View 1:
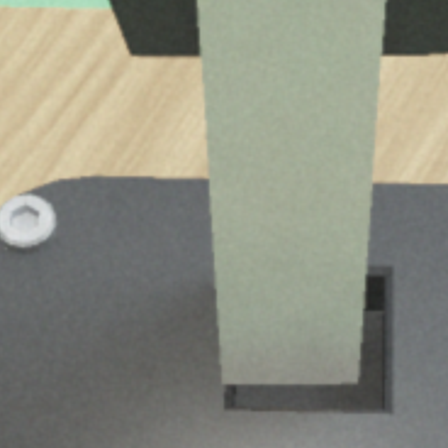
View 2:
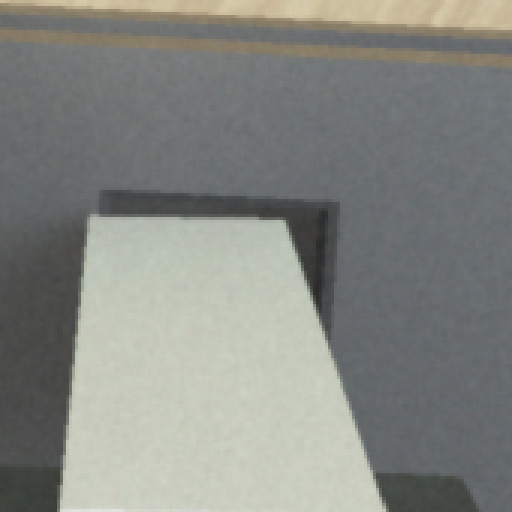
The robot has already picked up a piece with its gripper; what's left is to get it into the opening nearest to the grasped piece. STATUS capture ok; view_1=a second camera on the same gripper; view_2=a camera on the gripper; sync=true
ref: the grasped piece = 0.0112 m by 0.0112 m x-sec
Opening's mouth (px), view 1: (310, 336)
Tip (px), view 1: (289, 323)
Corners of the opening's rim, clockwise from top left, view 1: (237, 268), (386, 272), (385, 407), (231, 403)
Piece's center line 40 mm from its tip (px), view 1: (290, 41)
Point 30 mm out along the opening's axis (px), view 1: (314, 142)
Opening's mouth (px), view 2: (213, 312)
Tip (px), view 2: (184, 312)
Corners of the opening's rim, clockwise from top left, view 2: (110, 200), (329, 211), (315, 424), (99, 413)
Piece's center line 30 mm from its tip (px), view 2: (197, 448)
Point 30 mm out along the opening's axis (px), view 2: (233, 446)
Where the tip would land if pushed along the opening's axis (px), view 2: (184, 306)
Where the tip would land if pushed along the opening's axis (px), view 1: (289, 333)
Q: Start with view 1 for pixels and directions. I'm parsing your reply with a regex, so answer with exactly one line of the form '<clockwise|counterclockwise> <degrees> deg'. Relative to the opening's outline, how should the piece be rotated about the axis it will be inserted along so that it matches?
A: clockwise 2 deg
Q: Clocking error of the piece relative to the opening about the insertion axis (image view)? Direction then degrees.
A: CCW 2 deg
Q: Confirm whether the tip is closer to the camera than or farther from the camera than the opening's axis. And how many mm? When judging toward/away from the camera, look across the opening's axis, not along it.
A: Farther, 0.3 mm
